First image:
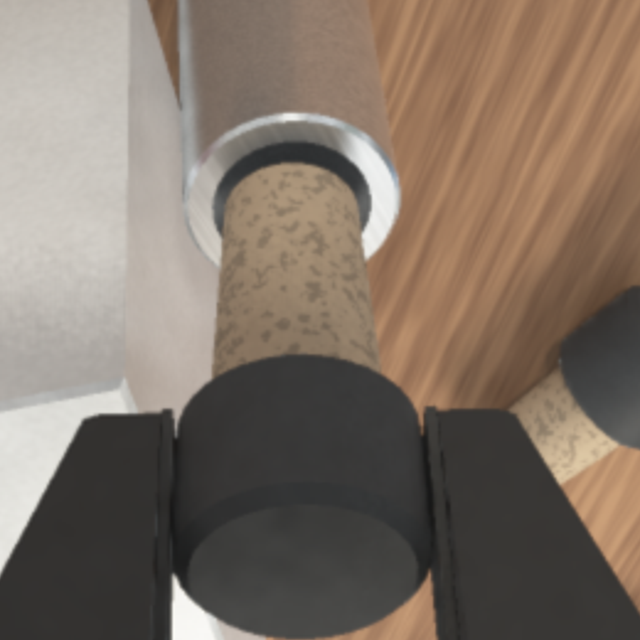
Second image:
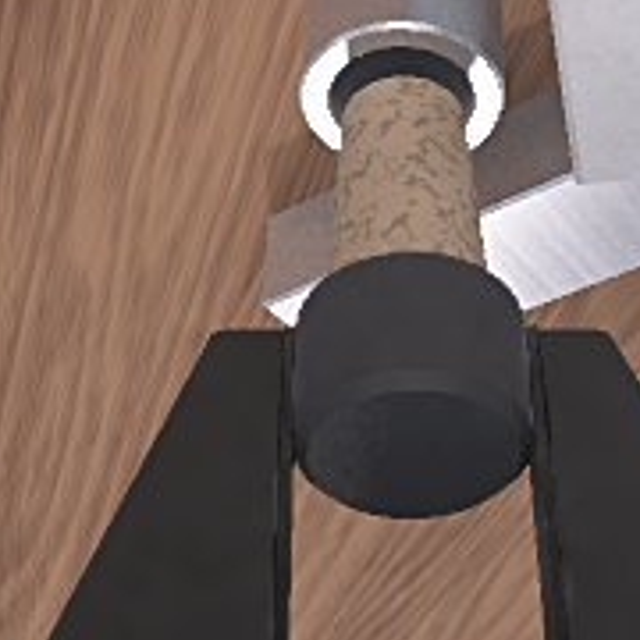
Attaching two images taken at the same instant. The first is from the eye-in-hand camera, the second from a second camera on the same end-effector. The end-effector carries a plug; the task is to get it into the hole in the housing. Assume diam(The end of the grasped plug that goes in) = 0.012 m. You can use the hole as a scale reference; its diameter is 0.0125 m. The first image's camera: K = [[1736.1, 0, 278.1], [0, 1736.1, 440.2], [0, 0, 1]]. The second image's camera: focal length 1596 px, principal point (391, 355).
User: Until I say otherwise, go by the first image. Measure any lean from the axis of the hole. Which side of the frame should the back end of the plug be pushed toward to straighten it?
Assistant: Right
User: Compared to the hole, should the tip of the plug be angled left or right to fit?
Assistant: Left.
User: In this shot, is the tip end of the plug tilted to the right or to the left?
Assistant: It's tilted to the right.
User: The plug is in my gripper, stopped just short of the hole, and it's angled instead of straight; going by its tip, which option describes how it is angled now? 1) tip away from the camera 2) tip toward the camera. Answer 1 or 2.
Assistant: 2
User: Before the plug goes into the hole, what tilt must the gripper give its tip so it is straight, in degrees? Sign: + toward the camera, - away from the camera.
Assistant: -5°
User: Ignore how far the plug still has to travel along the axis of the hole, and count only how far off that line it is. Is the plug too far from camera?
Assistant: No
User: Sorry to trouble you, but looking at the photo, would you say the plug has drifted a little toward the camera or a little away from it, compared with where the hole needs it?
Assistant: toward
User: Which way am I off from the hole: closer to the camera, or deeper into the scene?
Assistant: Closer to the camera.
